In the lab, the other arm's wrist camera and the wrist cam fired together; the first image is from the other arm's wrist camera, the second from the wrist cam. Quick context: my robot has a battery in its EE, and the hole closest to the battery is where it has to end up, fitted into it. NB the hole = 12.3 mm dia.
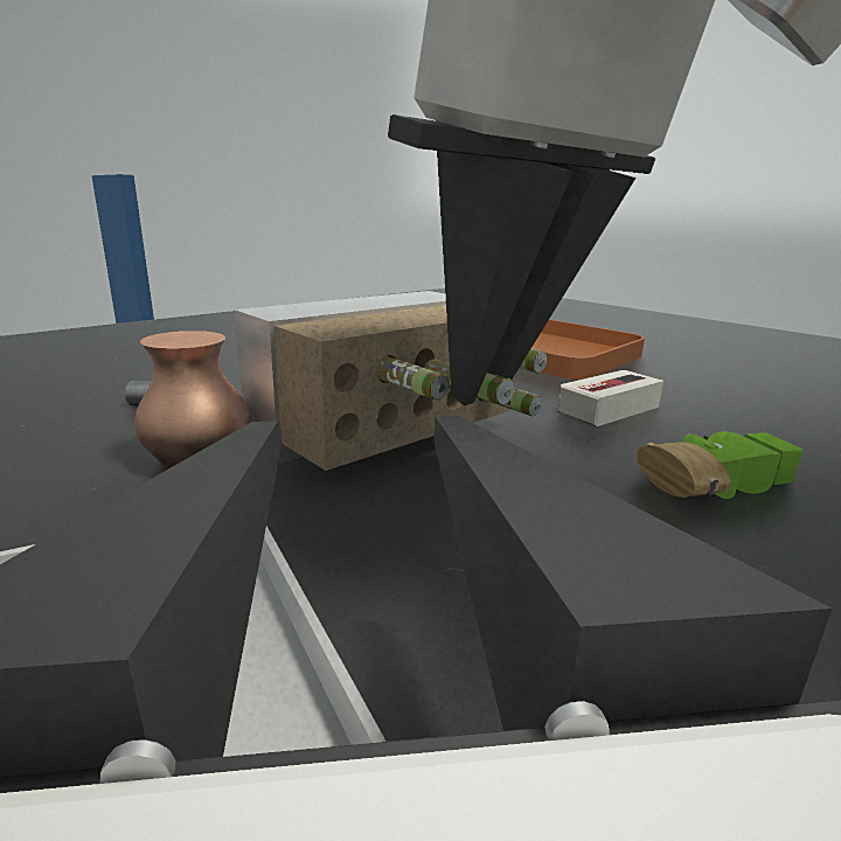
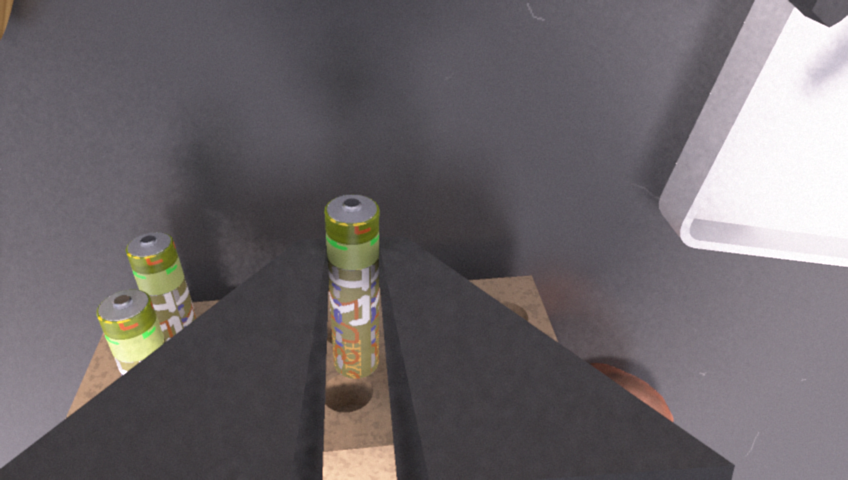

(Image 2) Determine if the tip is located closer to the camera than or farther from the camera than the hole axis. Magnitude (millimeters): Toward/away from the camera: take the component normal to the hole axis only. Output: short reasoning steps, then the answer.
Image 2: tip at (356, 362), hole at (347, 392)
Image 1: tip at (431, 370), hole at (424, 361)
Let g be the gap along the axis, d the offset away from image 2's camera, and s the offset to the right in image 2
s ≈ 2.8 mm
In image 2 it looks 6.4 mm out along the axis: 0.67 g + 0.75 d - 0.01 s = 6.4
In image 1 it looks 2.8 mm across the axis (down is positive): 0.9 d + 0.43 s = 2.8
Solving: g = 7.6 mm, d = 1.8 mm
Answer: 1.8 mm farther

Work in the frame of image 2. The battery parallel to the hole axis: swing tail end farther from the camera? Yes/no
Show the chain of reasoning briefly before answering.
If it were straight, the battery would be seen about 44° from end-on
It's seen about 42° from end-on
Its tail end leans 44 - 42 = 2° closer to the camera, so its tip points farther from the camera
Answer: Yes

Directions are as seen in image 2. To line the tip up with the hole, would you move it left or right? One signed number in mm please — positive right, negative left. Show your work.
Tip at (356, 362), hole at (347, 392)
Gap along the axis ≈ 7.7 mm
Pushed straight in, it lands at (358, 384)
Its miss has a component of 11.9 px right
Scale that way ≈ 4.2 px/mm
Offset = 11.9 / 4.2 = 2.8 mm
Answer: -2.8

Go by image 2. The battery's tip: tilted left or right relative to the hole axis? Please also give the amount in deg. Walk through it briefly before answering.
Tip at (356, 362)
30 mm back along its center line: (353, 264)
If it were straight, that would be at (345, 260)
The difference has a component of 7.7 px right
At about 4.87 px/mm, that's 7.7 / 4.87 = 1.6 mm
Its tail end leans asin(1.6 / 30) = 3° that way, so its tip points left
Answer: 3° left

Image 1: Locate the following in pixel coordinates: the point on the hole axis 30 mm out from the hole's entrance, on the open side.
(473, 376)

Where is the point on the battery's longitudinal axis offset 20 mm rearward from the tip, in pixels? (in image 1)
(462, 379)

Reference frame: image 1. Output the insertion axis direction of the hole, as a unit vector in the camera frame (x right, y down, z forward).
[-0.67, -0.28, 0.69]

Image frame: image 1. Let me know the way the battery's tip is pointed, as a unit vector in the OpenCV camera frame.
[-0.63, -0.25, 0.74]

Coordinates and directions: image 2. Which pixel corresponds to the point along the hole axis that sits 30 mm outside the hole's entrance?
(335, 296)

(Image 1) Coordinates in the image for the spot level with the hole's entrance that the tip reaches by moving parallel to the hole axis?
(420, 366)
